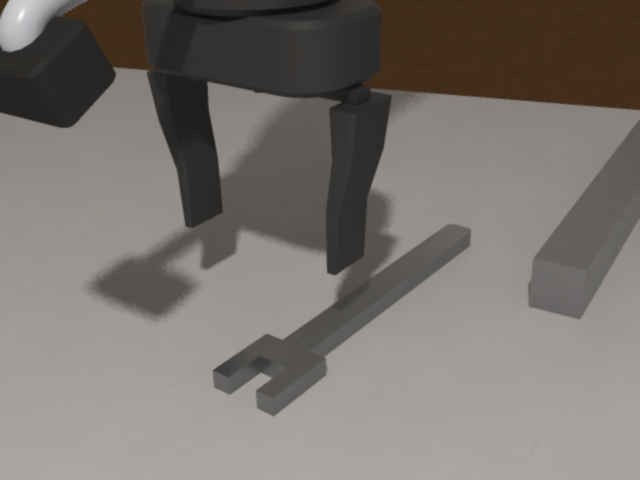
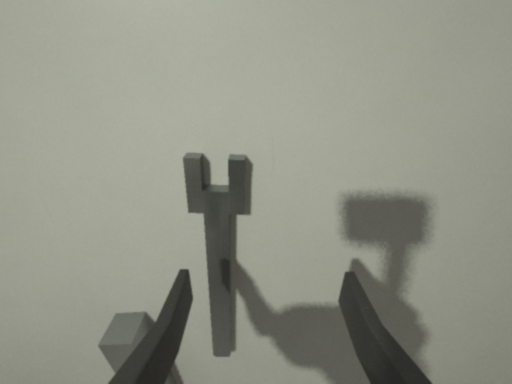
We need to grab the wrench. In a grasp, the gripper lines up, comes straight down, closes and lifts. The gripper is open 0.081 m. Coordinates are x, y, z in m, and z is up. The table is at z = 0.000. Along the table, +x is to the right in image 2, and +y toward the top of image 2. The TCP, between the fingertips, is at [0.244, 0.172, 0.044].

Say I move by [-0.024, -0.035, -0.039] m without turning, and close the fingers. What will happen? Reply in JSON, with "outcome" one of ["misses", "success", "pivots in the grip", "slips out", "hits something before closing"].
{"outcome": "success"}
